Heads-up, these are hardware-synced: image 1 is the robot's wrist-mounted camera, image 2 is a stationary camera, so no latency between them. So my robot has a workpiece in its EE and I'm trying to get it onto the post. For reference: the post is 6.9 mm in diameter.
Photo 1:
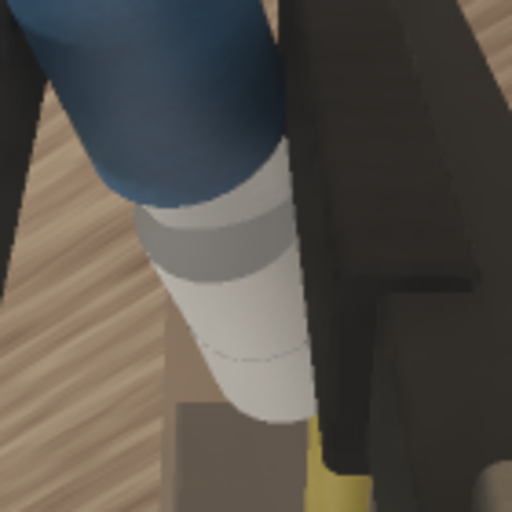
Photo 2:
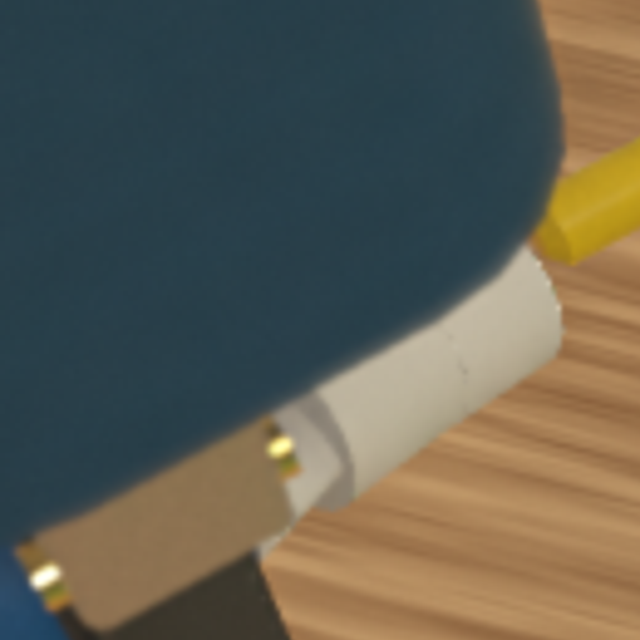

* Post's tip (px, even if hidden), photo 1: (347, 343)
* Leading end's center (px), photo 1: (286, 343)
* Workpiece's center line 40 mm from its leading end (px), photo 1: (170, 70)
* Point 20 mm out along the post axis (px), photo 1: (357, 185)
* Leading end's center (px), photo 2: (501, 285)
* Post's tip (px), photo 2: (536, 239)
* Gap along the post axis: 6.2 mm
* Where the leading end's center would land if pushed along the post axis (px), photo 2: (566, 250)
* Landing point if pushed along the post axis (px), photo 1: (284, 391)
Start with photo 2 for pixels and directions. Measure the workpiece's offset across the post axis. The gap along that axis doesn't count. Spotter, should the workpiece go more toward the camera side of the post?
No
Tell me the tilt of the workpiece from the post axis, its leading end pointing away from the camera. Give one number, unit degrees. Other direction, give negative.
20
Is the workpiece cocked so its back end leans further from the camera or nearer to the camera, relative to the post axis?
Nearer
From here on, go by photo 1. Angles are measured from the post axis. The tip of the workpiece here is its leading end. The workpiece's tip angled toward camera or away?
away
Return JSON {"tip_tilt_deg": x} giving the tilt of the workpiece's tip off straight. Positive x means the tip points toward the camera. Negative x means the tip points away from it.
{"tip_tilt_deg": -16}
